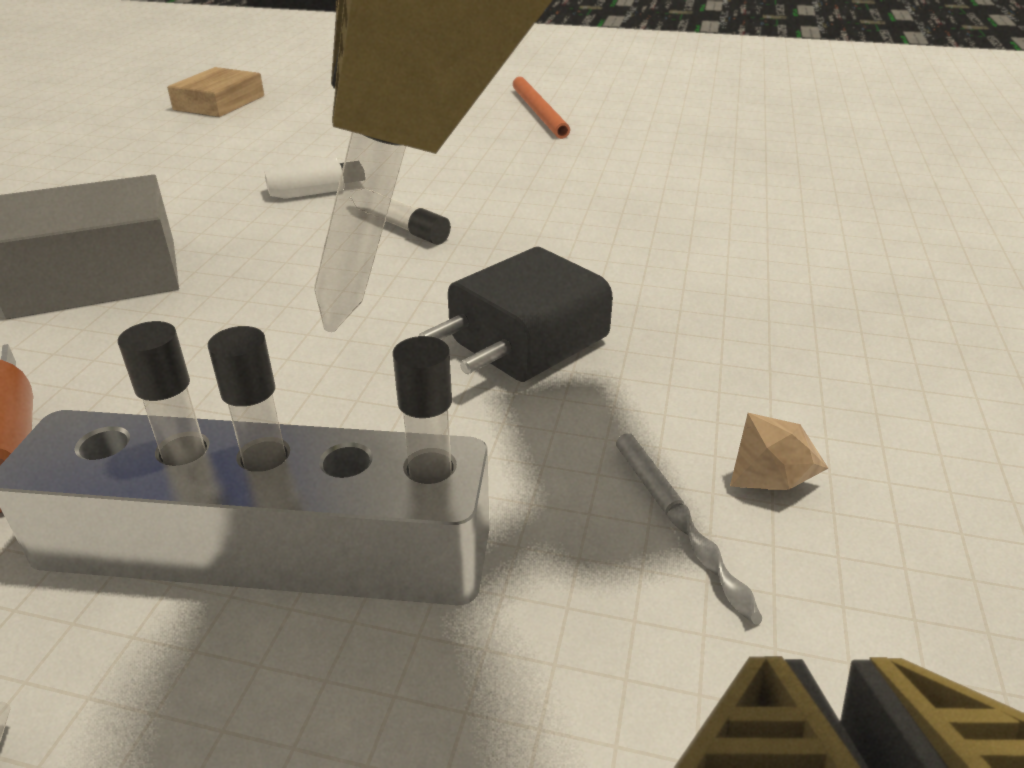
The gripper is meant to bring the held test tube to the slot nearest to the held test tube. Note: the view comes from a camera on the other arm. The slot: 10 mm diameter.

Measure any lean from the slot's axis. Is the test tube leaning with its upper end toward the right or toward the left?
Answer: Its upper end is leaning toward the right.
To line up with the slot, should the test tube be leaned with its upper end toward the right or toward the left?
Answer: Its upper end should be leaned toward the left.
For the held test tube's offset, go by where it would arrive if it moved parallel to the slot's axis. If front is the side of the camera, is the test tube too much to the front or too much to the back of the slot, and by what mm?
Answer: Too much to the front, 1 mm.
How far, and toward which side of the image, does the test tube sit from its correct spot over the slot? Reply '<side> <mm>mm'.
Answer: right 1mm
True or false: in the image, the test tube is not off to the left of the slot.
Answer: True
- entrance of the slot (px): (346, 459)
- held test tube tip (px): (329, 328)
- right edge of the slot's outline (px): (369, 455)
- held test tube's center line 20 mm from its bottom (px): (353, 237)
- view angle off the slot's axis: 49°
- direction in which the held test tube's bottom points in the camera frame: [-0.33, 0.77, 0.55]
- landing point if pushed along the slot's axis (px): (350, 461)
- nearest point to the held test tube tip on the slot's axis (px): (324, 327)
